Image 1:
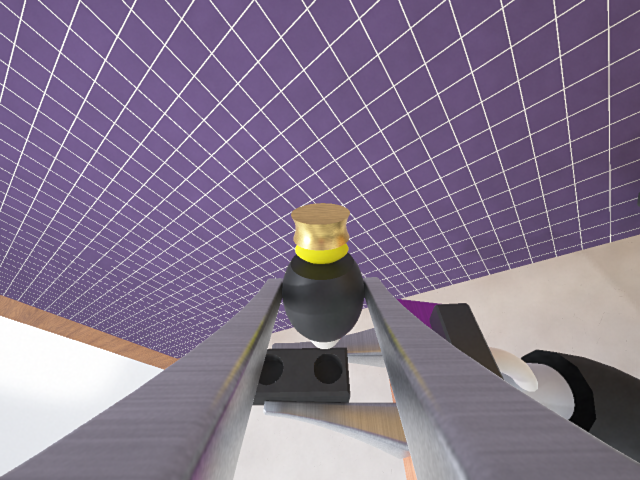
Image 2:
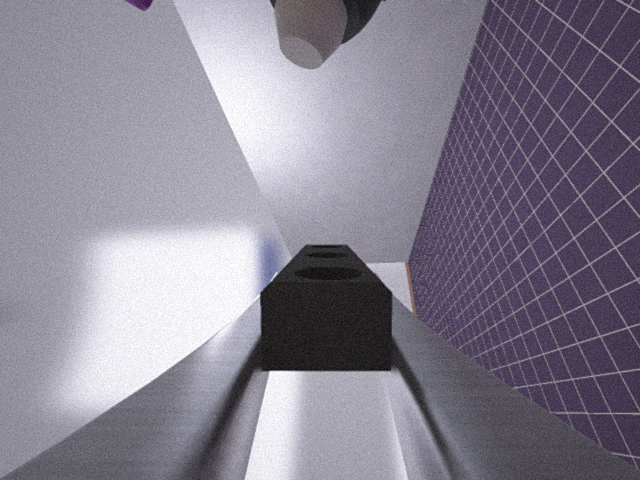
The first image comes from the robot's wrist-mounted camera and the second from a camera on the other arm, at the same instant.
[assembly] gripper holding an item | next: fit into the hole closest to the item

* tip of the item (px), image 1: (325, 338)
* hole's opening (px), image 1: (328, 367)
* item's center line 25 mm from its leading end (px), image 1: (323, 298)
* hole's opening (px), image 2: (329, 272)
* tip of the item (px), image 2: (301, 54)
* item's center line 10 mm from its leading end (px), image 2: (311, 17)
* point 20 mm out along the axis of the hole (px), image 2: (329, 201)
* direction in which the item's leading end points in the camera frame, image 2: [-0.29, 0.96, 0.05]
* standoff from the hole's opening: 59.9 mm
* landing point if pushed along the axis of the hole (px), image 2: (302, 270)
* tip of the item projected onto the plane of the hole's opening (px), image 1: (325, 380)

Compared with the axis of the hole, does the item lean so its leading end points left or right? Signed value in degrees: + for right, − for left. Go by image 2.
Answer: -17

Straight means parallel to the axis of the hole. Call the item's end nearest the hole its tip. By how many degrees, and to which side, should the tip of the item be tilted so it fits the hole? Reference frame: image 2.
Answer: 17° to the right

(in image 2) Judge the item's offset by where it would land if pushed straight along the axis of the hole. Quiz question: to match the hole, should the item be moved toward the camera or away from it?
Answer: Toward it

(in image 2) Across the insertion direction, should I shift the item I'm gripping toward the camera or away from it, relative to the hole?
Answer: I should shift it toward the camera.

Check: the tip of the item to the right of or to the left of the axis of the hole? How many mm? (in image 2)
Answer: 7.7 mm left

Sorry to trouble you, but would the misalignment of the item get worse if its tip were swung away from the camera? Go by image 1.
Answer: No

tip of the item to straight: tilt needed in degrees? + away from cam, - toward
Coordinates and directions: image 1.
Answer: +17°
